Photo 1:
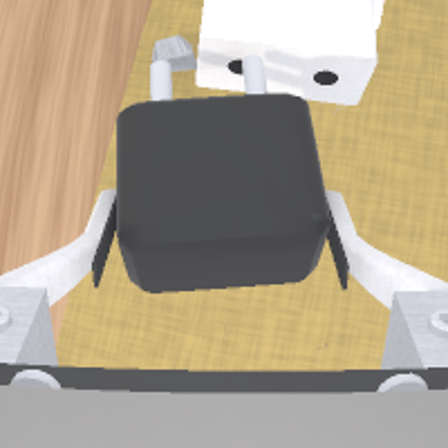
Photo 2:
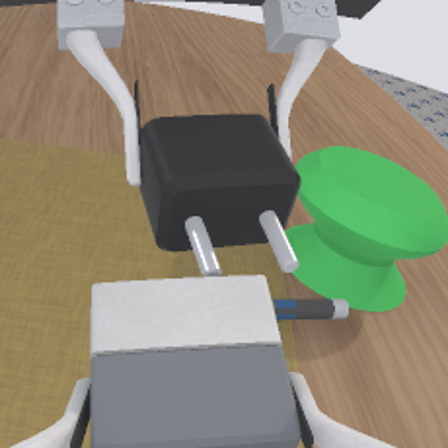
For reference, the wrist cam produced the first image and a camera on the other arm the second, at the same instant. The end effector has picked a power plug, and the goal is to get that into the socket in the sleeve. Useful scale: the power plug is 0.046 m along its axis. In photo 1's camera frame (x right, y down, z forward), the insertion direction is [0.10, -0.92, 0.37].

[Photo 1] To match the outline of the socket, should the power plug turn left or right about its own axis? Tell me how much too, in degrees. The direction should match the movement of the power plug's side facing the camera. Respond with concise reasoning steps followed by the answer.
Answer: Across its tip, its midline runs from (150, 66) to (261, 59)
Matched to the socket, that would run from (150, 63) to (261, 62)
So it's rolled about 4° left
=> Right, 4°
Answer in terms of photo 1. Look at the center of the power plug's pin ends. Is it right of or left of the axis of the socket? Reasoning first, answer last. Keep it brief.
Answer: Tip at (206, 62), socket at (283, 72)
Gap along the axis ≈ 4.3 mm
Pushed straight in, it lands at (208, 46)
Its miss has a component of 77.2 px left
Scale that way ≈ 4.67 px/mm
Offset = 77.2 / 4.67 = 16.5 mm
=> Left
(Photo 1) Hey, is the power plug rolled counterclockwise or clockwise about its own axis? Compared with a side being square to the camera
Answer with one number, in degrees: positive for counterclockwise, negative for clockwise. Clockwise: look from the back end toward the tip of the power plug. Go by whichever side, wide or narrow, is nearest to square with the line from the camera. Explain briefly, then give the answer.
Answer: Across its tip, its midline runs from (150, 66) to (261, 59)
Square to the camera, that would run from (150, 68) to (262, 57)
So it's rolled about 3° clockwise
=> -3
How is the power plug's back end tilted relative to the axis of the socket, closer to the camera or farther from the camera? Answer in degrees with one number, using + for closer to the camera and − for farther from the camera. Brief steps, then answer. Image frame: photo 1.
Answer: If it were straight, the power plug would be seen about 54° from end-on
It's seen about 49° from end-on
Its back end leans 54 - 49 = 5° closer to the camera, so its tip points farther from the camera
=> 5
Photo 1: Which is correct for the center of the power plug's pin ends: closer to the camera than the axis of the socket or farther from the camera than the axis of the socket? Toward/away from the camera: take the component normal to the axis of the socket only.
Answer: Closer
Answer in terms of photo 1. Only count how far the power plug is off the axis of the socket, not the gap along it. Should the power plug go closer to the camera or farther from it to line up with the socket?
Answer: Farther
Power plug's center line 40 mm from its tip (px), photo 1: (222, 235)
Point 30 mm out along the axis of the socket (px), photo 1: (277, 196)
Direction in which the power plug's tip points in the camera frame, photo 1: [-0.07, -0.89, 0.46]
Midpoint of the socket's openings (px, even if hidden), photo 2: (179, 307)
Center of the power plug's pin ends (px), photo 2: (252, 271)
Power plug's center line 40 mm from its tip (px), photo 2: (205, 160)
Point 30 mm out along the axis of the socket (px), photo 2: (169, 222)
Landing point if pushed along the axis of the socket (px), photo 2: (256, 285)
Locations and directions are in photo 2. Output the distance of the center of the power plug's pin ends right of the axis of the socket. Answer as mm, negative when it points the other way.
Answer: 17.8
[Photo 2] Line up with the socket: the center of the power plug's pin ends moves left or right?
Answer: Left
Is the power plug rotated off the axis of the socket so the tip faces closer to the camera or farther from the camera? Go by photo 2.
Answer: Farther
